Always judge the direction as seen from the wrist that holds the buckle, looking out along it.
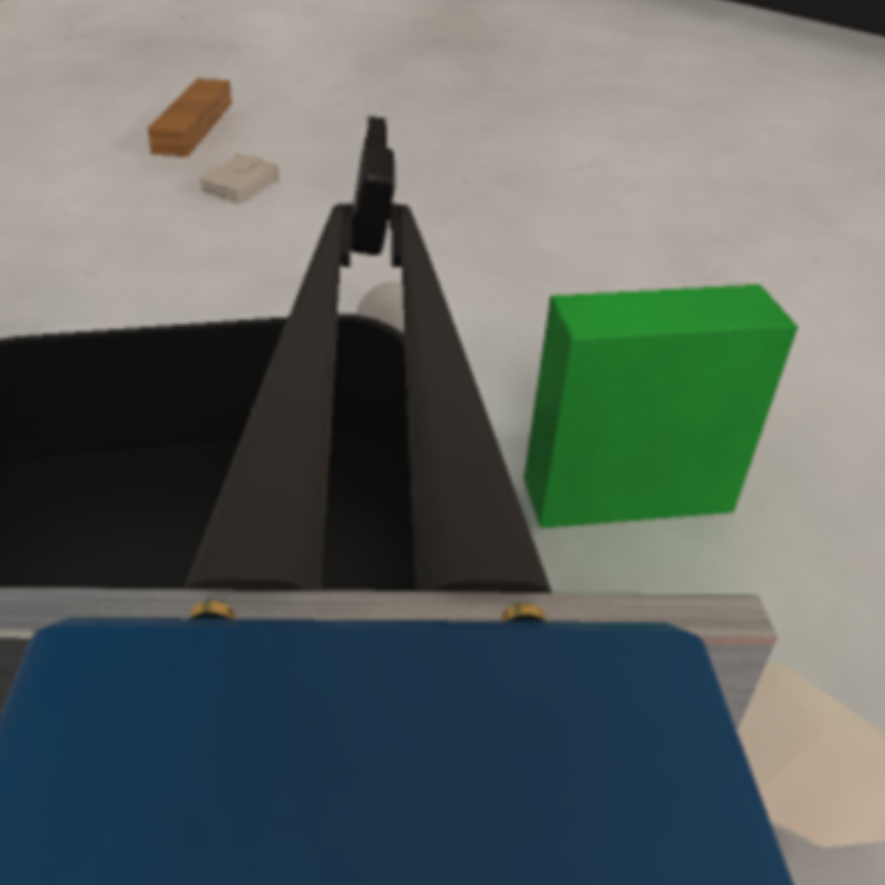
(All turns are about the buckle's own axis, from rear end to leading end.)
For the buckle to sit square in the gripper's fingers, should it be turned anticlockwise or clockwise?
anticlockwise
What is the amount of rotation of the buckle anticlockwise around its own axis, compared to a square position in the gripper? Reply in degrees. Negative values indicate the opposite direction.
-9
